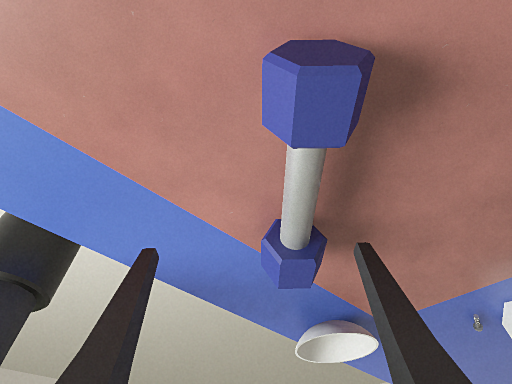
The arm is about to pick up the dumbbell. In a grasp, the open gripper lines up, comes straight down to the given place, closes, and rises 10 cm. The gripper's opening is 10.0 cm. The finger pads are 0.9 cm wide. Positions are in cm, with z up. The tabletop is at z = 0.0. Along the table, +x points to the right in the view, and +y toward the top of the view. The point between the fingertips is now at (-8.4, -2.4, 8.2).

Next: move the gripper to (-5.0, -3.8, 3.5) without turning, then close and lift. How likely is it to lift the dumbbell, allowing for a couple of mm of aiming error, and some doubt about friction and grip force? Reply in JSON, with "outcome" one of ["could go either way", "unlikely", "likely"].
{"outcome": "unlikely"}

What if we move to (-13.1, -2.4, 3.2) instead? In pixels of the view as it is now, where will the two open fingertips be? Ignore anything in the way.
(103, 187) and (259, 183)

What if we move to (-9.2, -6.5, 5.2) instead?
(171, 251) and (317, 247)

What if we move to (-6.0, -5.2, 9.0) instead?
(209, 292) and (389, 287)

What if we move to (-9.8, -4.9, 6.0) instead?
(153, 247) and (313, 242)

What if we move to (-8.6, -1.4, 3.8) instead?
(169, 179) and (335, 175)

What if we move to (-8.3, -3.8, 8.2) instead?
(165, 267) and (350, 262)

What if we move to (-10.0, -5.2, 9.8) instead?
(132, 308) and (321, 303)
